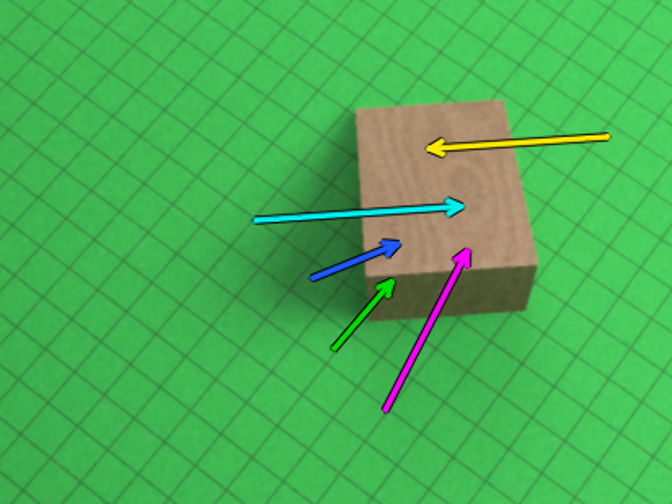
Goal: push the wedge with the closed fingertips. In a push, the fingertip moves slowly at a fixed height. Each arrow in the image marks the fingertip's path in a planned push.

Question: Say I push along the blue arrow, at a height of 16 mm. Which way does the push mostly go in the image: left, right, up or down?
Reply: right

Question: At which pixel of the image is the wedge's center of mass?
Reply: (442, 223)

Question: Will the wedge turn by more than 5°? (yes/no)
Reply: no
